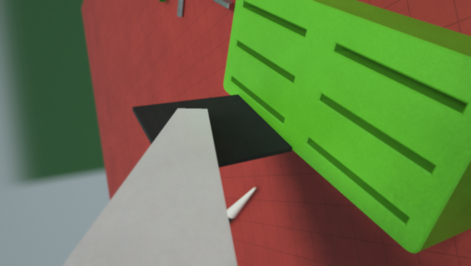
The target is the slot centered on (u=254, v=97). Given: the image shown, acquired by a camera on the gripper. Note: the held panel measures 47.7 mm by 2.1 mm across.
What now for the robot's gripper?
Roll the held panel 3 deg anticlockwise, as seen from its tail end. Move the held panel 11.0 mm toward the top of the picture and 5.9 mm further from the camera. Then push it straight in.

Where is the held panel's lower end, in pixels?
(262, 120)

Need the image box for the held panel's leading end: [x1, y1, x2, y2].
[237, 94, 293, 151]

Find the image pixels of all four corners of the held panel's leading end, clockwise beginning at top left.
(238, 94), (293, 147), (291, 151), (237, 97)

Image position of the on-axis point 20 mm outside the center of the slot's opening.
(216, 100)

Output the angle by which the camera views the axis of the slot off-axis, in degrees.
57 deg

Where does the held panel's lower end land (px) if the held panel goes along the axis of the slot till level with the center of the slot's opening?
(263, 120)

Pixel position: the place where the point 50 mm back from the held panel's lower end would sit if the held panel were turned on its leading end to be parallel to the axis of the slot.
(158, 132)
